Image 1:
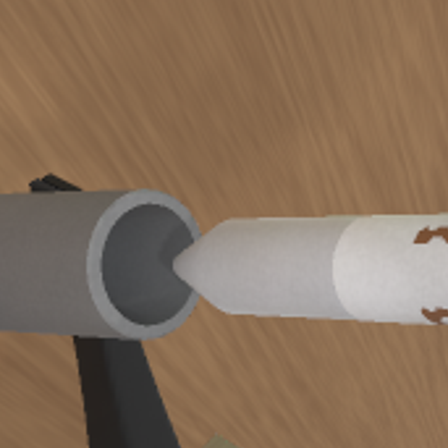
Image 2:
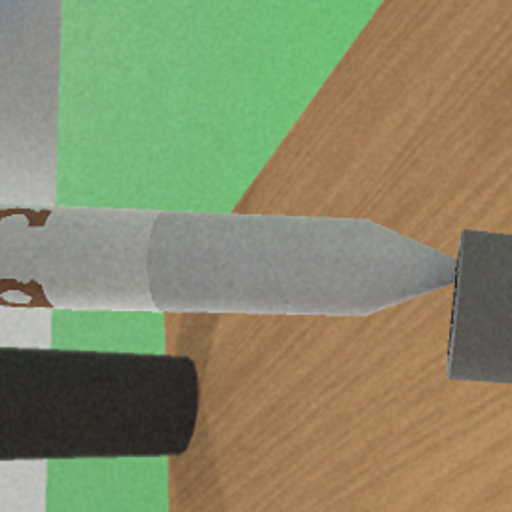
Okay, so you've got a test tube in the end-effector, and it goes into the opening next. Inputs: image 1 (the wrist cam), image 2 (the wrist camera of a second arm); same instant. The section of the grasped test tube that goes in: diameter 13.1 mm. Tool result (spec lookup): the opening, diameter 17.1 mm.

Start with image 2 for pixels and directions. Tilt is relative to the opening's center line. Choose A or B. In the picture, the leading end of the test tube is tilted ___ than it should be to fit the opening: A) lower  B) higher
B

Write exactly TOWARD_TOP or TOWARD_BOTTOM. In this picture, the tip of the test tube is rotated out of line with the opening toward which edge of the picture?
TOWARD_TOP

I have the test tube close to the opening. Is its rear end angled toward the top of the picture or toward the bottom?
Bottom

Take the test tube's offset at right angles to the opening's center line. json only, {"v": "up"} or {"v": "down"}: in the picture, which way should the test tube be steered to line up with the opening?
{"v": "down"}

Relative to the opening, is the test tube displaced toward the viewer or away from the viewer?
Toward the viewer

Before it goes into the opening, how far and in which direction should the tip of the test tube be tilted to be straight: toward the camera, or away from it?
3° away from the camera

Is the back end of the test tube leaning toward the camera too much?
No

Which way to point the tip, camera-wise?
Away from the camera.
